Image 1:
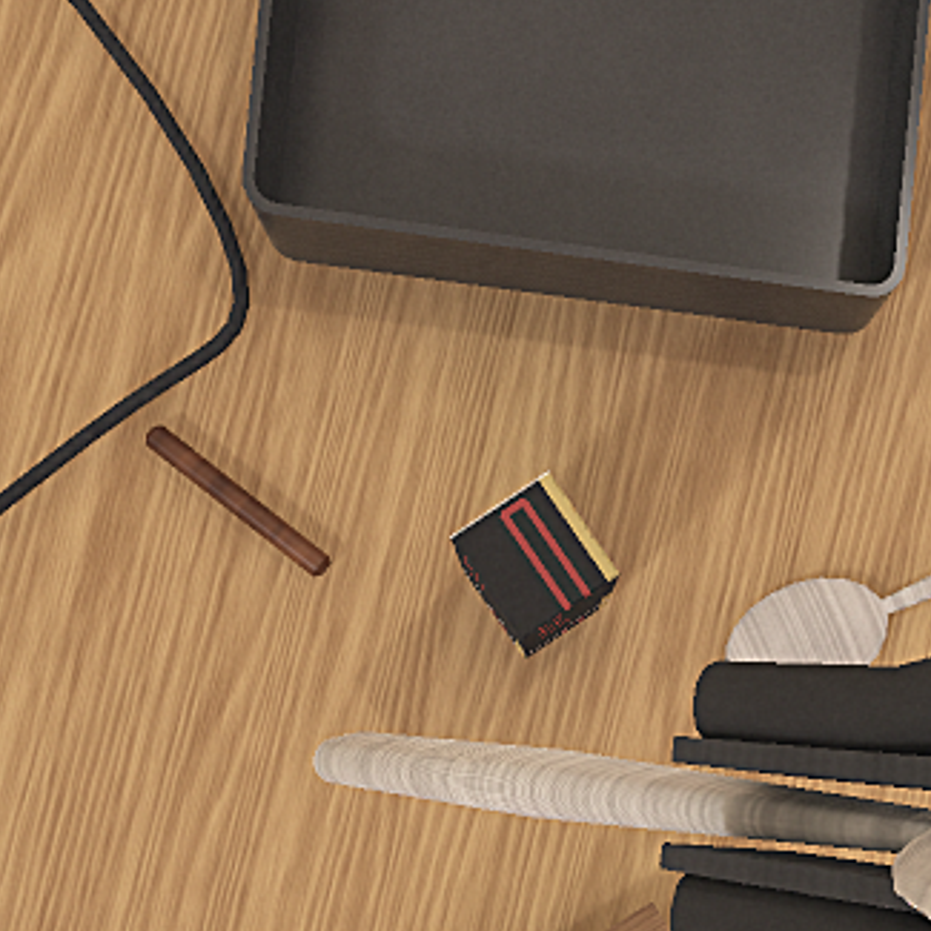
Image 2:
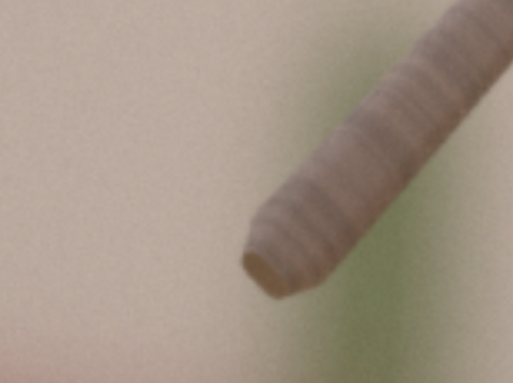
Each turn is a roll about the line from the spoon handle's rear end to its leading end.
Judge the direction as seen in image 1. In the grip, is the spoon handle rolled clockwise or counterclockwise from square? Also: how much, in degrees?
Counterclockwise, 18°

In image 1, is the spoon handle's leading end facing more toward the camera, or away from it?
Away

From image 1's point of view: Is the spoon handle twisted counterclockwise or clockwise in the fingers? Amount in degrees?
Counterclockwise, 18°
